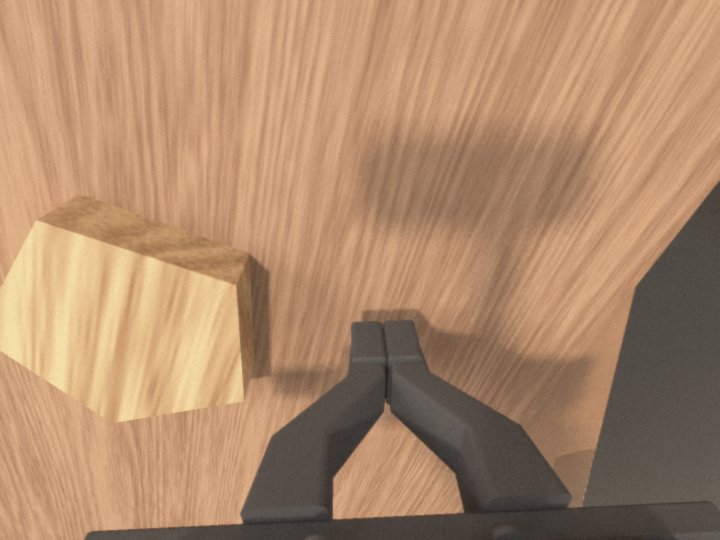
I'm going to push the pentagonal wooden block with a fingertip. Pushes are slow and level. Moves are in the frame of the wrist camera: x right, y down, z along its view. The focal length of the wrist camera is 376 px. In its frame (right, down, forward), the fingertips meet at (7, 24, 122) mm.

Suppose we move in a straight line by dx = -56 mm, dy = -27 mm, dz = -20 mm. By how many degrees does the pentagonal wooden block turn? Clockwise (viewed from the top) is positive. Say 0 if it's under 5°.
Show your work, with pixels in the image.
The push goes from (381, 344) to (181, 258).
In the image, it goes mostly left.
The center of mass is at (139, 324). Projected to the push's height, it's at (135, 329).
The push's line passes above the center of mass.
Pushing left, above the center of mass, turns it counterclockwise.
Answer: -29

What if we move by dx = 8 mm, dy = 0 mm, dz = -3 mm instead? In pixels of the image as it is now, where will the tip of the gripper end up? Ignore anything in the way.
(408, 347)
